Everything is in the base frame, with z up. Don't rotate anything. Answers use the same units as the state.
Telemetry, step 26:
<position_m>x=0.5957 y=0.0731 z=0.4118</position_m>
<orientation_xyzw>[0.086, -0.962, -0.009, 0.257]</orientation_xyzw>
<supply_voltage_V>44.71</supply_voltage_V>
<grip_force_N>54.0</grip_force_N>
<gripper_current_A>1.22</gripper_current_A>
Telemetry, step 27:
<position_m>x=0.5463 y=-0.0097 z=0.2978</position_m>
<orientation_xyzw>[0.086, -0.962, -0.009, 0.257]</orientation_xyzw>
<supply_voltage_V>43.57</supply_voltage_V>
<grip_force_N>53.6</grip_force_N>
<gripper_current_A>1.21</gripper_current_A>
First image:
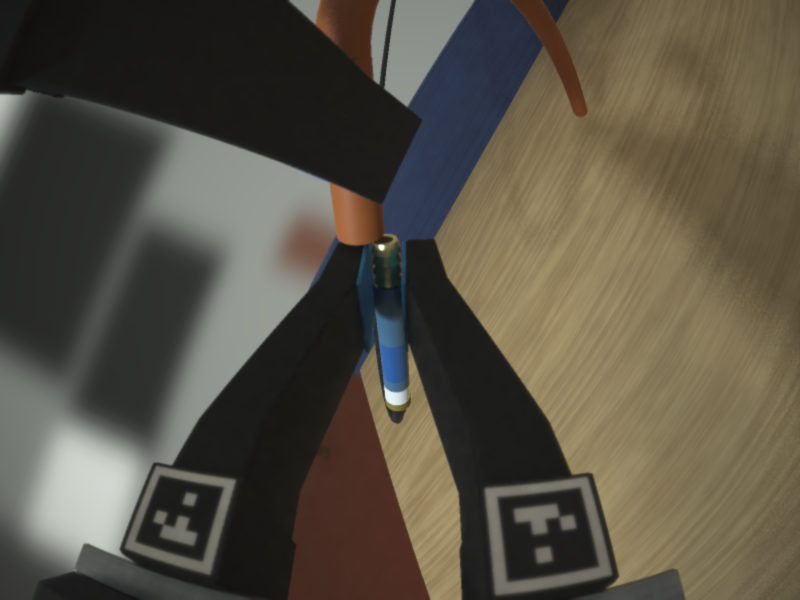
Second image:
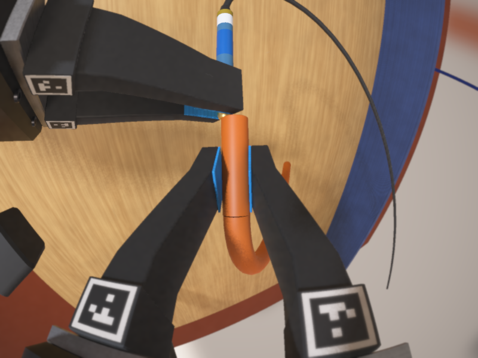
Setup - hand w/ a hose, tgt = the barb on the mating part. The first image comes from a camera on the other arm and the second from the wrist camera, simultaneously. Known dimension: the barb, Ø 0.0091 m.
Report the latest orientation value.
[0.086, -0.962, -0.009, 0.257]
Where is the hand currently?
x=0.5463 y=-0.0097 z=0.2978
